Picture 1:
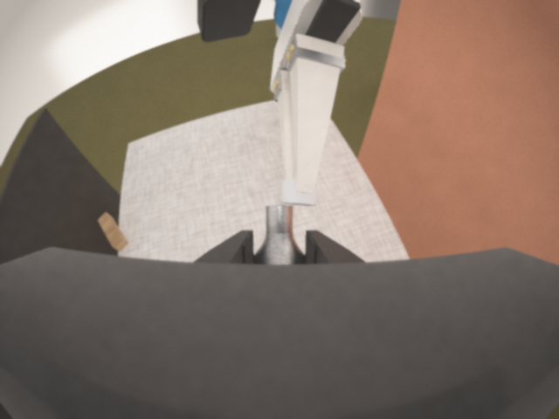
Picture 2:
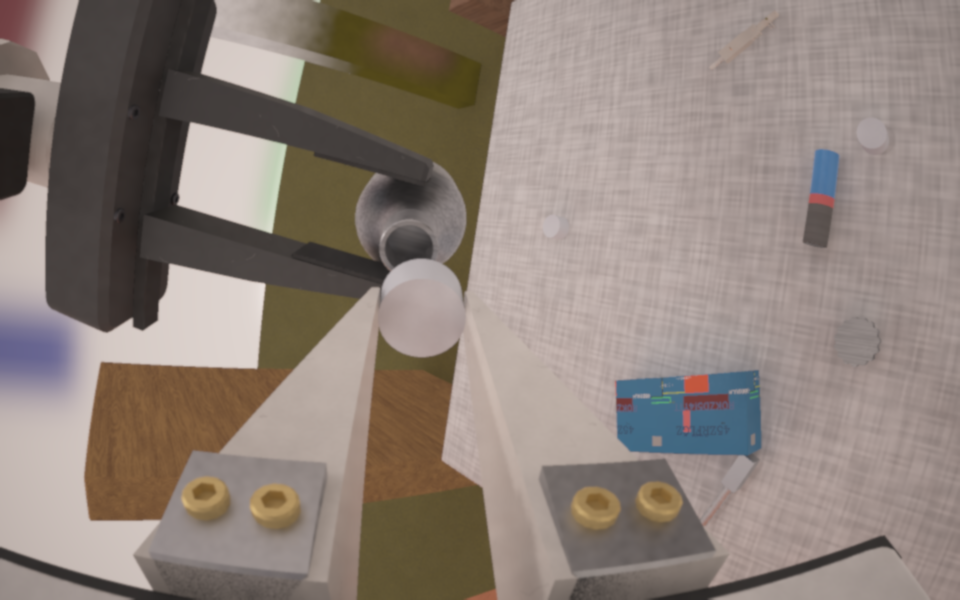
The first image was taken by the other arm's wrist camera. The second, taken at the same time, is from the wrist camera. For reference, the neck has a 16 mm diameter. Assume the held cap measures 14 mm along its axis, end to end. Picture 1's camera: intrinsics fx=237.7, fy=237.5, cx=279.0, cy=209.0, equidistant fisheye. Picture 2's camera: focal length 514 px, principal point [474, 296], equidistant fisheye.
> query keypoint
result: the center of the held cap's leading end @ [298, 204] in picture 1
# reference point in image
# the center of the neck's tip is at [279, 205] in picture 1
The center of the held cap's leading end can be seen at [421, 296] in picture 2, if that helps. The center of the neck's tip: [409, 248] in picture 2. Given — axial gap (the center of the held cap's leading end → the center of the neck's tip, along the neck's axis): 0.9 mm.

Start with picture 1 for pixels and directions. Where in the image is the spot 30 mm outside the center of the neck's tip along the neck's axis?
[279, 155]

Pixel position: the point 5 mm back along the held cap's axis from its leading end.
[299, 196]

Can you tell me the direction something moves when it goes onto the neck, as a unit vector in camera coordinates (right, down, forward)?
[0.00, 1.00, -0.01]

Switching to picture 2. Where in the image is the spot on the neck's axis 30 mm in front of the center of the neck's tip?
[407, 286]

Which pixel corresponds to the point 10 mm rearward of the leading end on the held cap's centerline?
[421, 312]

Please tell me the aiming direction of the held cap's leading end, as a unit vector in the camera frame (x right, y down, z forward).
[-0.10, -0.42, 0.90]

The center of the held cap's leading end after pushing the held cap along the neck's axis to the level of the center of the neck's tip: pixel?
[421, 295]

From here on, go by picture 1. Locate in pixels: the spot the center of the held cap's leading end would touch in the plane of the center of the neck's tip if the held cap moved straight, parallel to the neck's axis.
[298, 206]

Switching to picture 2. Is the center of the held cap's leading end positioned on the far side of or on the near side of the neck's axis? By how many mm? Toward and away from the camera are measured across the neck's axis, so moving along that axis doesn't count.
Far side, 13 mm

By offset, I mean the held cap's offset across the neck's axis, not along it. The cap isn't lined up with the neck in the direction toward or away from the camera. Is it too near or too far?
Too far

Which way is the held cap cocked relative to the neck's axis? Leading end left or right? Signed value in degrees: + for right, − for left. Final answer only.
0

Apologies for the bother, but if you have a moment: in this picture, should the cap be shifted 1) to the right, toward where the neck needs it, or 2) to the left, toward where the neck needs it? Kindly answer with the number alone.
2

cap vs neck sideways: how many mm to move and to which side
3 mm, left

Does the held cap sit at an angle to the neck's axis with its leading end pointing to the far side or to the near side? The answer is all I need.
Near side
